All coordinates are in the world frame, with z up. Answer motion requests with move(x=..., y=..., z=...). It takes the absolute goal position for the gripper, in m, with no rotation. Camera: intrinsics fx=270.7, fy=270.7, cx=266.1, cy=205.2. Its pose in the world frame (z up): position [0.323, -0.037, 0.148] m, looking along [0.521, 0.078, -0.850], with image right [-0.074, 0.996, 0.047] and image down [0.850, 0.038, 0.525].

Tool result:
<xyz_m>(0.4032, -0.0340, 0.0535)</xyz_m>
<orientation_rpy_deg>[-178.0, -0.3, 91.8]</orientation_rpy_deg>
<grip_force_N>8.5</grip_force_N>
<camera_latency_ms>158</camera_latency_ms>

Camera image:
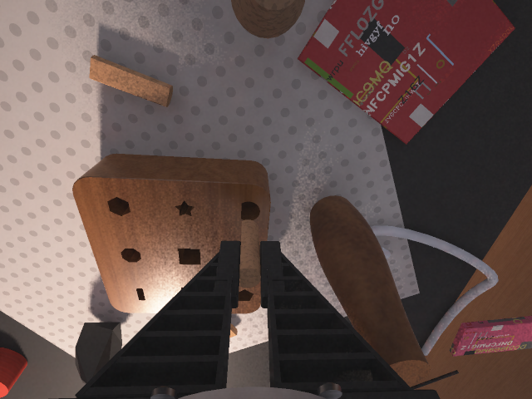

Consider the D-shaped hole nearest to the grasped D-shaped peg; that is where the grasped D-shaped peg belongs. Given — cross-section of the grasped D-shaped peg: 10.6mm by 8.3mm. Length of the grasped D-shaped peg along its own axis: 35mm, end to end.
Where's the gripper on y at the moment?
-0.0340
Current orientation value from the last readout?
[-178.0, -0.3, 91.8]
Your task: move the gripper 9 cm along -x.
move(x=0.3132, y=-0.0340, z=0.0535)
